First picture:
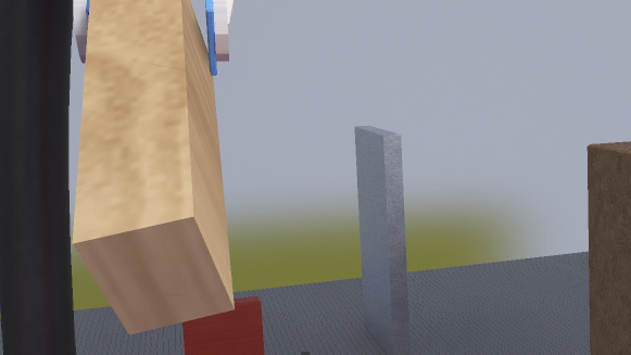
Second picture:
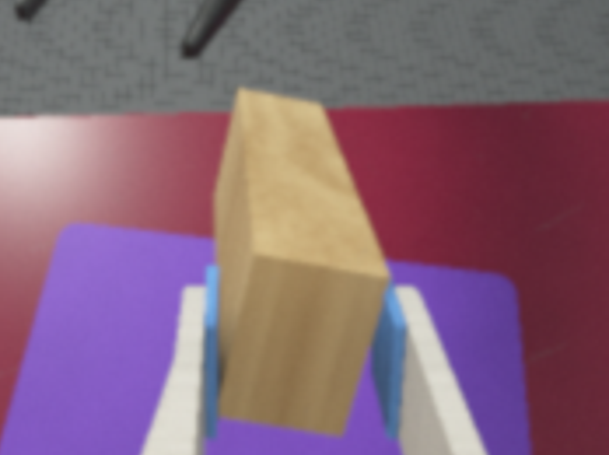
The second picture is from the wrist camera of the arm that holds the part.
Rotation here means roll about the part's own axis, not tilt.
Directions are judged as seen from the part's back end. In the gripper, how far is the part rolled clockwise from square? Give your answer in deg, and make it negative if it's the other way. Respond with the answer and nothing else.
12
